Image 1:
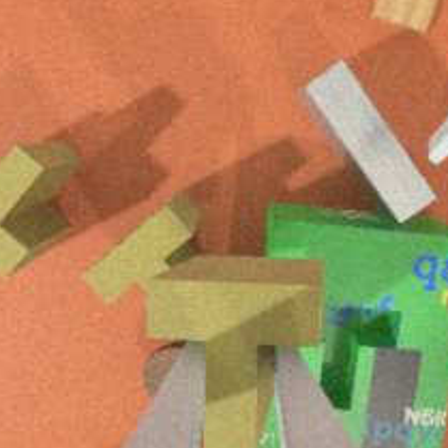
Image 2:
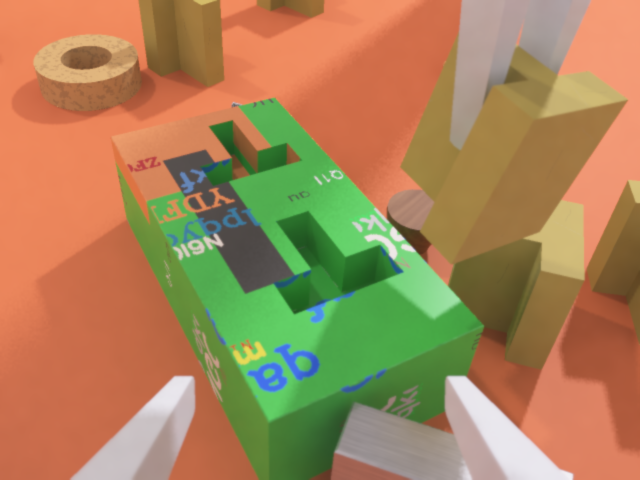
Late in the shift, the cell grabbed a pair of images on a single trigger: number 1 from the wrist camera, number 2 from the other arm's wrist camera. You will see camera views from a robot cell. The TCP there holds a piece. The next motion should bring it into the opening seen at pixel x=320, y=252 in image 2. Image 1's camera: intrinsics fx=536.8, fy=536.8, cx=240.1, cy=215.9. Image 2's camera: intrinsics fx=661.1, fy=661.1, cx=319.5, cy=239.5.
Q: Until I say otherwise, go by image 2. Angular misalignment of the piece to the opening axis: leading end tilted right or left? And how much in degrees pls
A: Left, 12°
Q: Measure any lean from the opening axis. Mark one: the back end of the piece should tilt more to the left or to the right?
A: left
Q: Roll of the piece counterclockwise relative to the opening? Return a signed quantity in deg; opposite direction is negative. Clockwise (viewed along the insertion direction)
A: 5
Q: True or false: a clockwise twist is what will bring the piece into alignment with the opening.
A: True
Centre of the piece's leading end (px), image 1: [259, 319]
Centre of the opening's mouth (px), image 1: [340, 358]
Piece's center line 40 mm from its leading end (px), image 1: [235, 360]
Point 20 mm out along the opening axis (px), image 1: [351, 385]
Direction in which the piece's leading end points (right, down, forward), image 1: [0.17, -0.05, 0.98]
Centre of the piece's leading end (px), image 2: [453, 203]
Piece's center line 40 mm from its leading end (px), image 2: [515, 86]
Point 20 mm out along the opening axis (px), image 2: [323, 204]
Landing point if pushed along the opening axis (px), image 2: [439, 262]
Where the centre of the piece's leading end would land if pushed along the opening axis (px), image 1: [257, 294]
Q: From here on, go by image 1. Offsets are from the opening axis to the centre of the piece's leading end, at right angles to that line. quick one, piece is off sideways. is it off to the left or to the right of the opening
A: to the left
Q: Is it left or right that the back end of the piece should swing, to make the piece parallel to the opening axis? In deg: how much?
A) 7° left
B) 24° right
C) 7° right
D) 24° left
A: C
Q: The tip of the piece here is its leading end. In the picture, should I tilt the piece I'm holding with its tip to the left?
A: Yes
